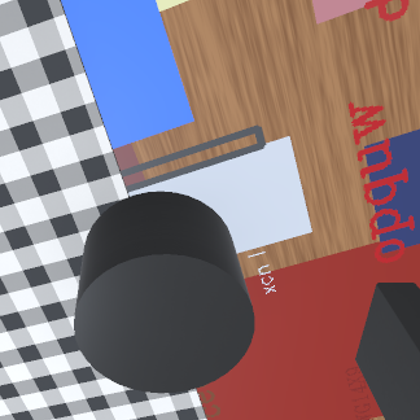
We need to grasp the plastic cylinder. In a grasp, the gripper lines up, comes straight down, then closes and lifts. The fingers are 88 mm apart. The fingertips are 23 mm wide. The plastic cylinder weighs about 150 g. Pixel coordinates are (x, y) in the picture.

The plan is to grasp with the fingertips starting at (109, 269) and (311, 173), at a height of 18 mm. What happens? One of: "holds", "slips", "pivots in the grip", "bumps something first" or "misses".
bumps something first
